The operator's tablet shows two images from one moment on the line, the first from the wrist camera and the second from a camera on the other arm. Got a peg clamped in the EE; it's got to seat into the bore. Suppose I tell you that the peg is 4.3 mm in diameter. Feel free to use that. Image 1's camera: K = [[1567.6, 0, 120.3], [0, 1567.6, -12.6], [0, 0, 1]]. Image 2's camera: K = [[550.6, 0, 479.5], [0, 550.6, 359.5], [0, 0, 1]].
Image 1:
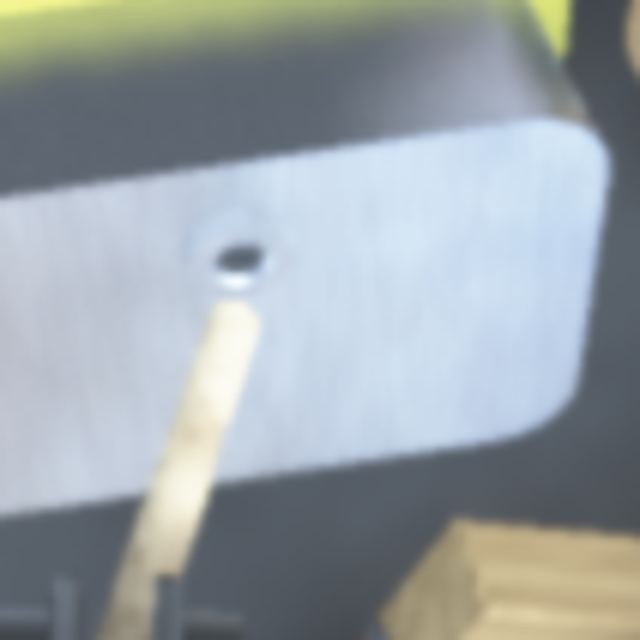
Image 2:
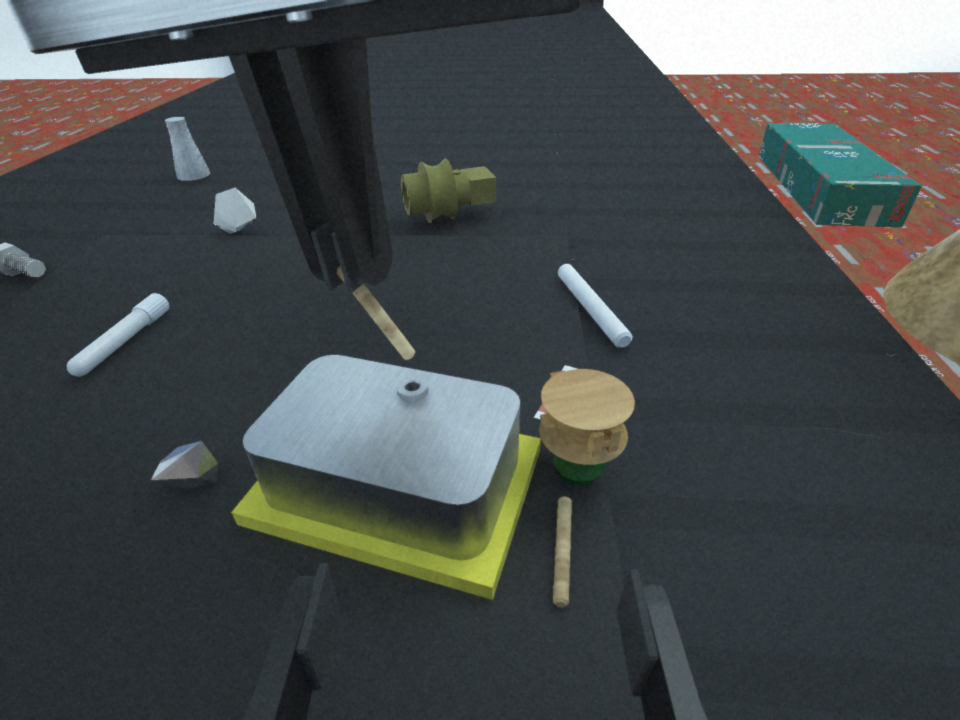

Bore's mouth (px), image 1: (241, 264)
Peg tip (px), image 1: (237, 309)
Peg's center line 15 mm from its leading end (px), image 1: (185, 467)
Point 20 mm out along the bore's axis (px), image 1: (282, 450)
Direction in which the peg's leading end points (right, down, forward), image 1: [0.33, -0.73, 0.60]
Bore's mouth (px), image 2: (412, 385)
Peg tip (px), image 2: (410, 356)
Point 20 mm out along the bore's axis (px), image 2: (405, 334)
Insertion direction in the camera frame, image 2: [0.02, 0.79, 0.61]
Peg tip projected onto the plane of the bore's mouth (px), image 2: (413, 376)
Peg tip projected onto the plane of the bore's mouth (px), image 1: (222, 236)
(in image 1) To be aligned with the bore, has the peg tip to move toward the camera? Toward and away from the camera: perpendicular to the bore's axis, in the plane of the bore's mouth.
No
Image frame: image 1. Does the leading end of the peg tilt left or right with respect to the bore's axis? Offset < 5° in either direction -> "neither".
Right
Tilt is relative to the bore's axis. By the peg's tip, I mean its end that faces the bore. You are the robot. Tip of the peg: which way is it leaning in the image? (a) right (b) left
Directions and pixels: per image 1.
a
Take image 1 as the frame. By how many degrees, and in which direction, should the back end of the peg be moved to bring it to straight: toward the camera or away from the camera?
6.0°, toward the camera
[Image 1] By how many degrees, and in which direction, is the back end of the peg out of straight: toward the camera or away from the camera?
6.0°, away from the camera
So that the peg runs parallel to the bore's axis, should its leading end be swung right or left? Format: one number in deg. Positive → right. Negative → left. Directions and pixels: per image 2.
-26.8
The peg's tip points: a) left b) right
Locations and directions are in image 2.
b
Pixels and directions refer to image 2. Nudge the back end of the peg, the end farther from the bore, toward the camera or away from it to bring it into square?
Toward the camera
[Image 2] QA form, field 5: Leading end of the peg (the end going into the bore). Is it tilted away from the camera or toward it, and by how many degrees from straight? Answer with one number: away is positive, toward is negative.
-5.8°
